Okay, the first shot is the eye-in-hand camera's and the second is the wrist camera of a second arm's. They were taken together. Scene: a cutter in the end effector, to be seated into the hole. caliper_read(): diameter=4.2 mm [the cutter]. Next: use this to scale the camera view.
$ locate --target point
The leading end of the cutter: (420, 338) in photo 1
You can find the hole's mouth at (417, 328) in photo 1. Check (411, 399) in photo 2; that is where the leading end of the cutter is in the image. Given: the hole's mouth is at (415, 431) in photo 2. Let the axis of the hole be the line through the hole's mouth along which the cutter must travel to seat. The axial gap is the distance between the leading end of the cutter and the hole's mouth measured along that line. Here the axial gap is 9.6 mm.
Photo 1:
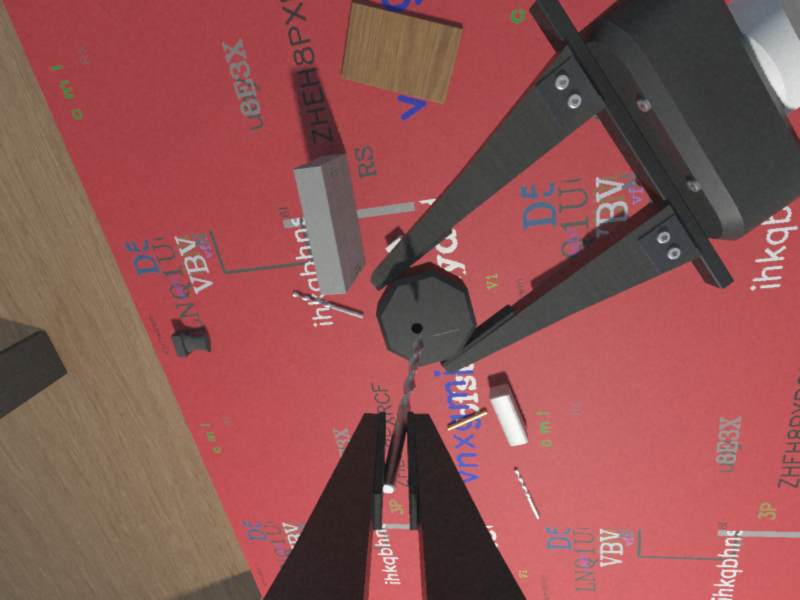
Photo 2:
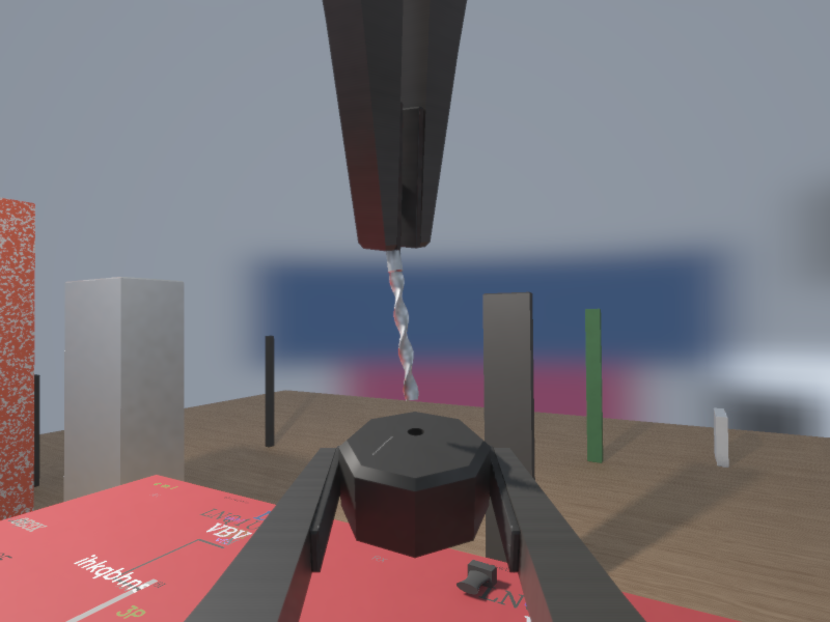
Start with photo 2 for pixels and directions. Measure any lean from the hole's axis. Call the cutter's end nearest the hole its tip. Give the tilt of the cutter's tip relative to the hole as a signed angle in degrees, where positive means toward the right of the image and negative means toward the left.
+7°
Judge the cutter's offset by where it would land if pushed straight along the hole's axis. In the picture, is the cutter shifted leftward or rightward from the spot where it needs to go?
It's shifted leftward.
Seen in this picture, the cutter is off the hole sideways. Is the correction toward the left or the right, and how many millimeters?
Toward the right, 1.1 mm
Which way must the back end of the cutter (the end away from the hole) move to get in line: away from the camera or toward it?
Toward it
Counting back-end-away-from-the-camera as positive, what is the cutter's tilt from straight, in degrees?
20 degrees
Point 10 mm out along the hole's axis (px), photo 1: (418, 337)
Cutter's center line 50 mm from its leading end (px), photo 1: (397, 443)
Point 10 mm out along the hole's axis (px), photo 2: (415, 398)
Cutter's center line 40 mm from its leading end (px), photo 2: (394, 258)
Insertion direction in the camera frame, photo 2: [0.00, 0.98, 0.22]
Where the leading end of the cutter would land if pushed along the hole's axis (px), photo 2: (411, 432)
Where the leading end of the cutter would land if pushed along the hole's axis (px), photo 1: (419, 329)
